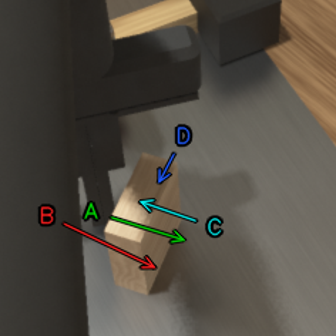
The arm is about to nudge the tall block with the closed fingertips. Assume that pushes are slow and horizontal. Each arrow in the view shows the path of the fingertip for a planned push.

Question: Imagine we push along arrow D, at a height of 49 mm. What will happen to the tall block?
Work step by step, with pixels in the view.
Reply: The push goes from (174, 153) to (159, 181).
In the view, it goes mostly down.
The center of mass is at (145, 225). Projected to the push's height, it's at (143, 212).
The push's line passes through the center of mass.
Pushing down, through the center of mass, slides it with almost no turn.
Answer: It slides along with almost no turn.
